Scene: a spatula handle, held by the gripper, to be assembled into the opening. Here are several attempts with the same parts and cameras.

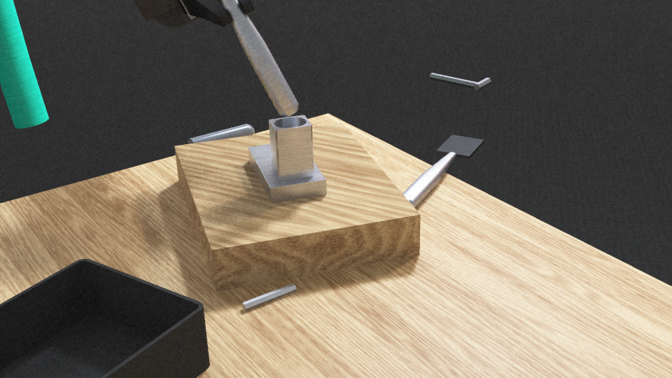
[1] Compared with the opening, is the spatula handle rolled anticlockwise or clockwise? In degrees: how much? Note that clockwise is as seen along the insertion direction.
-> 0°
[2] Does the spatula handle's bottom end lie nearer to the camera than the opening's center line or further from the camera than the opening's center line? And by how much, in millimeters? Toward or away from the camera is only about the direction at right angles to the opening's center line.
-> 3 mm nearer
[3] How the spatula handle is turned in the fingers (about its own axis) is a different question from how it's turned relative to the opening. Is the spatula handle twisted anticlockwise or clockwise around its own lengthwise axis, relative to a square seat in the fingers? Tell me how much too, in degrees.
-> 0°

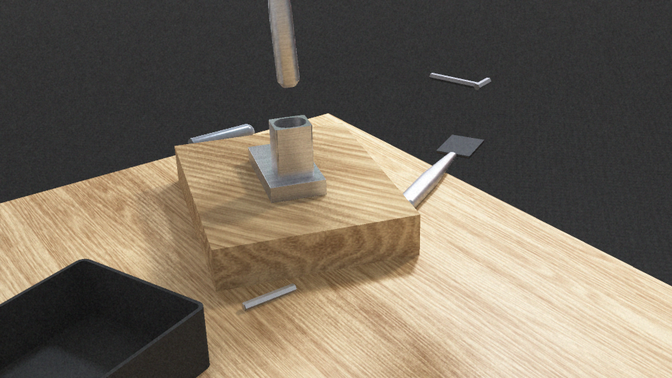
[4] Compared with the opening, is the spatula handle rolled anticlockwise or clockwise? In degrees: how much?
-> 7° clockwise
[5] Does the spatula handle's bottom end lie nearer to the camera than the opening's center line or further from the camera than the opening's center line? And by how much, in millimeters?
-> 2 mm nearer

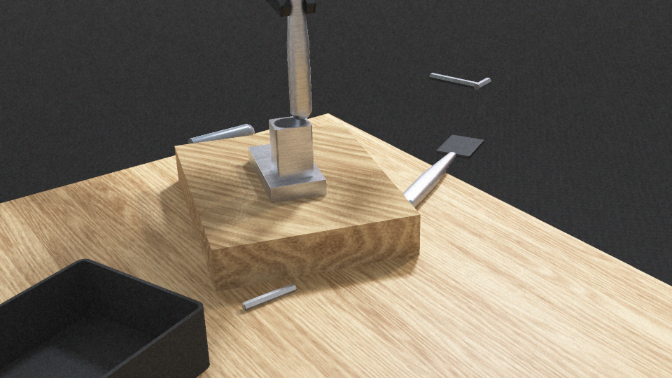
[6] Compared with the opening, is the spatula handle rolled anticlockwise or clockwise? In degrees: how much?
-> 4° anticlockwise
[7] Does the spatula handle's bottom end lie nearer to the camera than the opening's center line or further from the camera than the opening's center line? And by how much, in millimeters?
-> 2 mm further
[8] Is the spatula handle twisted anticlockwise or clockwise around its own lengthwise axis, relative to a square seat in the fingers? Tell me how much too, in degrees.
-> 4° anticlockwise

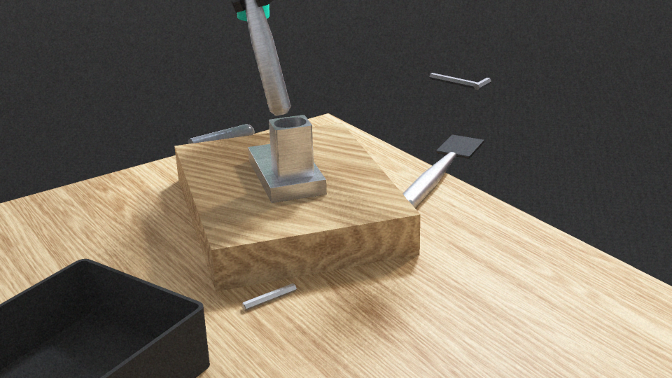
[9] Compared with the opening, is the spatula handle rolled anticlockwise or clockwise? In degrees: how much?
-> 33° clockwise
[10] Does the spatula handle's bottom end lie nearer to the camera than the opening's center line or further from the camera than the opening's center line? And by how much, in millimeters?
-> 3 mm nearer

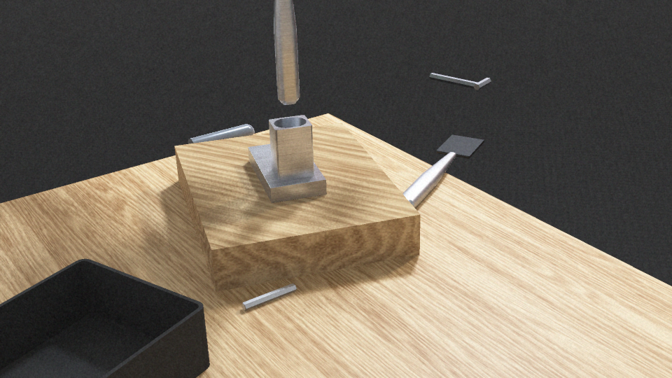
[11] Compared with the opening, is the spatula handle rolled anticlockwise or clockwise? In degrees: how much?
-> 0°
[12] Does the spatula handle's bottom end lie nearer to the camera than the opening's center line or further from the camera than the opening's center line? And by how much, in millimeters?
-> 0 mm

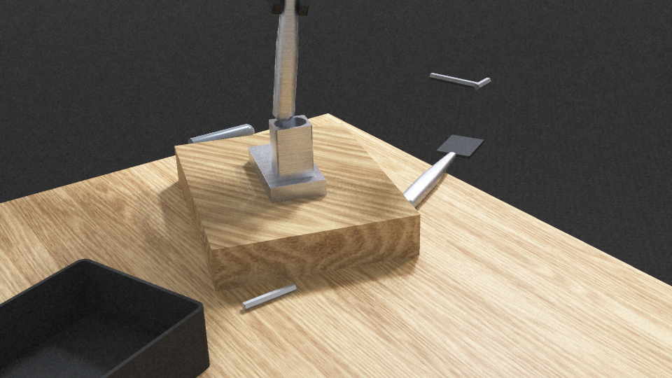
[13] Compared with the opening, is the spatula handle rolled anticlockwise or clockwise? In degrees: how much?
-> 5° clockwise
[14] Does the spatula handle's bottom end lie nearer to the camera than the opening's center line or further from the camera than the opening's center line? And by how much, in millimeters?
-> 1 mm nearer
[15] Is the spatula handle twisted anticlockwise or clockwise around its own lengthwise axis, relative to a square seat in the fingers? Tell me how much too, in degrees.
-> 0°

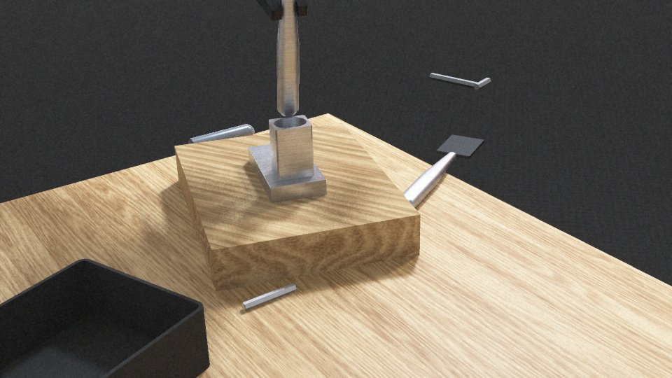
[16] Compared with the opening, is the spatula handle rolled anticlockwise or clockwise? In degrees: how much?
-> 0°
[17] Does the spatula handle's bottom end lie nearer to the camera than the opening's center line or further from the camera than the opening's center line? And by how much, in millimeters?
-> 14 mm further
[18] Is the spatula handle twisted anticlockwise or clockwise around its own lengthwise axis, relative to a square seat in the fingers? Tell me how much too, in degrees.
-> 0°

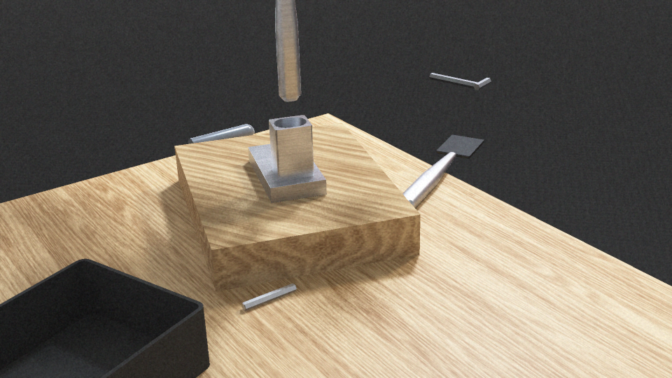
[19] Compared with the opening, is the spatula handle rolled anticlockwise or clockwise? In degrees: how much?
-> 0°
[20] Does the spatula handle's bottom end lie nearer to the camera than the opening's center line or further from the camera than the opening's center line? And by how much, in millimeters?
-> 3 mm nearer
